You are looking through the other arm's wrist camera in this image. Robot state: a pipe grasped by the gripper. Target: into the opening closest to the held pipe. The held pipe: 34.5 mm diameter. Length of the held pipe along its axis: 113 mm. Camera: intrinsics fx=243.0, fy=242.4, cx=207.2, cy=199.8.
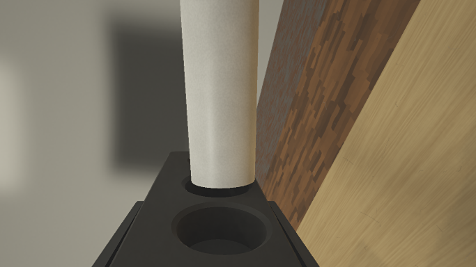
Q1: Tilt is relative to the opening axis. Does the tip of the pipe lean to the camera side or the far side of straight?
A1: It leans to the camera side, by 6°.

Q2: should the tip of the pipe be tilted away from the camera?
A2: yes

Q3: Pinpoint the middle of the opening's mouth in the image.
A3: (216, 182)

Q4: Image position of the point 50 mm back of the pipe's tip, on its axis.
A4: (220, 78)

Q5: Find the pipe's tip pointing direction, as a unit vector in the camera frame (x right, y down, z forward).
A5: [0.04, 0.94, 0.33]

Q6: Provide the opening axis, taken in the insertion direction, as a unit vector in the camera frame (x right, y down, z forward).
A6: [0.00, 0.90, 0.43]

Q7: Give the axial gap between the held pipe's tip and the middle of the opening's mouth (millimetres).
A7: 2 mm

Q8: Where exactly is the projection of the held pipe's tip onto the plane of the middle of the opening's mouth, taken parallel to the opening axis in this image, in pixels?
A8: (222, 183)

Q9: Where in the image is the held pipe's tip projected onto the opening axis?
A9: (216, 178)
